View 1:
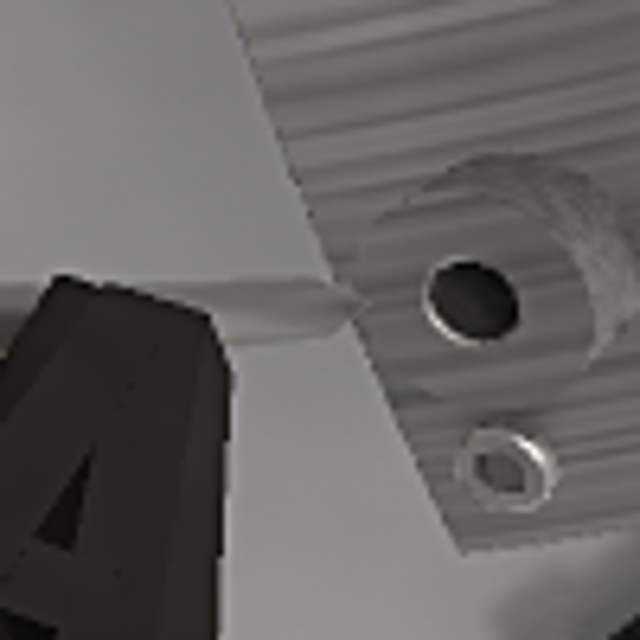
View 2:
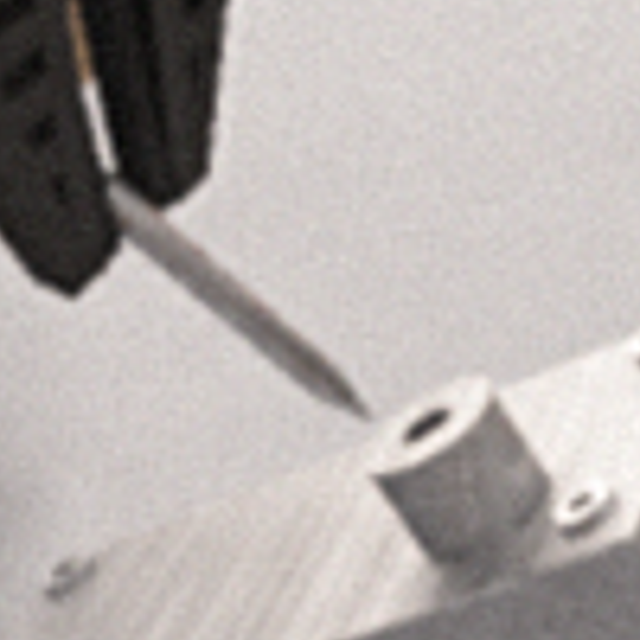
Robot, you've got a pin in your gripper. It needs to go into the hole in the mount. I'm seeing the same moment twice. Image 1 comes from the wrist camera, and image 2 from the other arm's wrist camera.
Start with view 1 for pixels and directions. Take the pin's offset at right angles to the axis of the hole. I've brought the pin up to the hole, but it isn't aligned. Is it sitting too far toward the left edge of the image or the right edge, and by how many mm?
The left edge, 4.0 mm
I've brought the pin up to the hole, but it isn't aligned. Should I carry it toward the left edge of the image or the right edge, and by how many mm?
The right edge, 4.0 mm
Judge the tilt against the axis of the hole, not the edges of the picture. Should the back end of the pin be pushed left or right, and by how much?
Right, 11°
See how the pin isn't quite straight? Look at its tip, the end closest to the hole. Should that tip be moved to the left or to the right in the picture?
Left
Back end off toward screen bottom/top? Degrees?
Toward screen top, 10°
